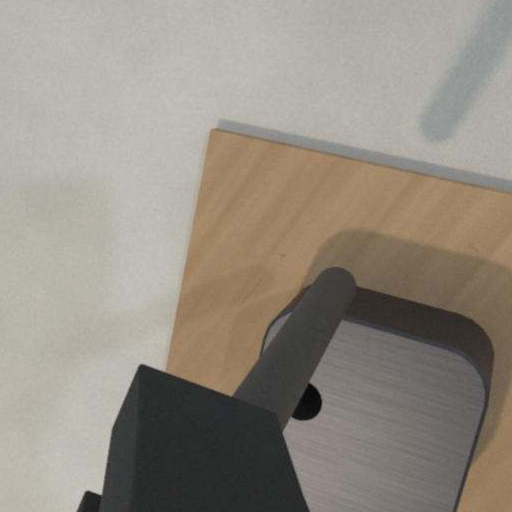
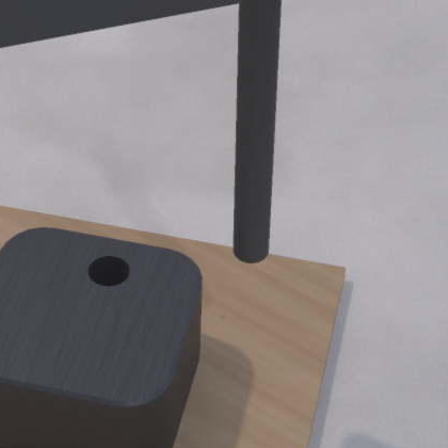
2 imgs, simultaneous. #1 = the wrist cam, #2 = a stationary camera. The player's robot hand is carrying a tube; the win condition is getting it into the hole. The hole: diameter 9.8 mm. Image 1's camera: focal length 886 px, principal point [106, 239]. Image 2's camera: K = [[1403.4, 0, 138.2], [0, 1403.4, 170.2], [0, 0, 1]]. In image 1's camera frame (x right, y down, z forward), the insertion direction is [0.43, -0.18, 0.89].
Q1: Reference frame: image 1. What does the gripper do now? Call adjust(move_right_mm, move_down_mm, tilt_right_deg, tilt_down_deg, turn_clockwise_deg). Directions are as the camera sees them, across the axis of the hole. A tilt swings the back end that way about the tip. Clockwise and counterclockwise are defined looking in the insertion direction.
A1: adjust(-10.1, 32.4, -2, -1, 0)
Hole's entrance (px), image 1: [300, 400]
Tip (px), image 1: [335, 286]
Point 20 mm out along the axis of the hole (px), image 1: [277, 433]
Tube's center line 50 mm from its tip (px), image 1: [281, 374]
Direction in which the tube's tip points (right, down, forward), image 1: [0.39, -0.21, 0.90]
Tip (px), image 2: [250, 250]
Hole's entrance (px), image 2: [108, 271]
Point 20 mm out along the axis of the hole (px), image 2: [106, 208]
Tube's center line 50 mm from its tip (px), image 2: [257, 73]
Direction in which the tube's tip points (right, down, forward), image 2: [0.03, 0.72, 0.70]
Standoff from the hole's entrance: 19.7 mm
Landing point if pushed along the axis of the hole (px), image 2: [247, 311]
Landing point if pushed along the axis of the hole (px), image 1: [354, 265]
